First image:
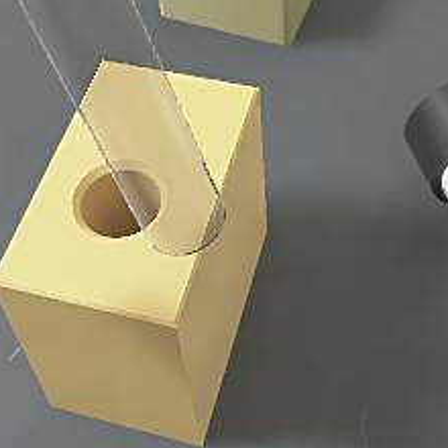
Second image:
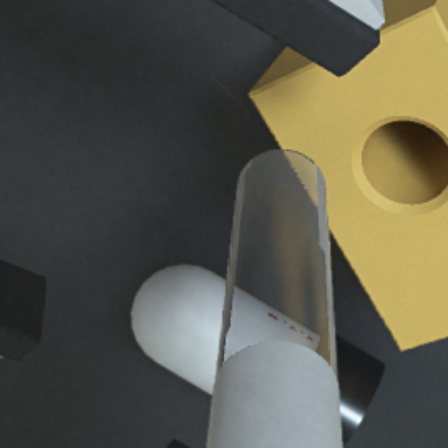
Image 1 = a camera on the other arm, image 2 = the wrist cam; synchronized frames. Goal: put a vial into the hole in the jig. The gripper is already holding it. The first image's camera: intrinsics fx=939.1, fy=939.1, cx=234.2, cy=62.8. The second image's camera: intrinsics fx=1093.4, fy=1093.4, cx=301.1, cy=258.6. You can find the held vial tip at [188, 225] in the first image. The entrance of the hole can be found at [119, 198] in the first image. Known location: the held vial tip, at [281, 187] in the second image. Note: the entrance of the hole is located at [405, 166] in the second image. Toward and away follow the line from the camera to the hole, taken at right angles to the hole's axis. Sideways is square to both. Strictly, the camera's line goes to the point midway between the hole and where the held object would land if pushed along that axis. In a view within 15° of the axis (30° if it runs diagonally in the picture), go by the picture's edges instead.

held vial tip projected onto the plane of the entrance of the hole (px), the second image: [297, 163]
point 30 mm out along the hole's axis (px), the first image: [85, 67]
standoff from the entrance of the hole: 7.2 mm
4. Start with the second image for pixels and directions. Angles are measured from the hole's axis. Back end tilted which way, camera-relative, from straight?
Toward the camera.
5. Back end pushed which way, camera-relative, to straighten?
Away from the camera.
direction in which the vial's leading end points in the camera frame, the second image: [0.00, -0.47, 0.88]
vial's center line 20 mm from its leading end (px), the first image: [137, 122]
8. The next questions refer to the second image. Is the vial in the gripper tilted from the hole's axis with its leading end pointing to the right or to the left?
left
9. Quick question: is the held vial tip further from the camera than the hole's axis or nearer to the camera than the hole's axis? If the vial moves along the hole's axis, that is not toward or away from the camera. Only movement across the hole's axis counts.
further
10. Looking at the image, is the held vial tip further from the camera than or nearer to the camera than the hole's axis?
further
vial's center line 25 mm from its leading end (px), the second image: [279, 281]
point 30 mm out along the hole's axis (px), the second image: [350, 286]
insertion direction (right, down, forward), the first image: [0.06, 0.67, 0.74]
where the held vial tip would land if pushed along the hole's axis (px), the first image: [192, 252]
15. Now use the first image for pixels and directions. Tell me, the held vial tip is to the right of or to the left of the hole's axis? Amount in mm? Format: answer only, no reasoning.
8.8 mm right
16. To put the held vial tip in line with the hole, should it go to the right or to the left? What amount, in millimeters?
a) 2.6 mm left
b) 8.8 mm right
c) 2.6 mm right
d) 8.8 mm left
d
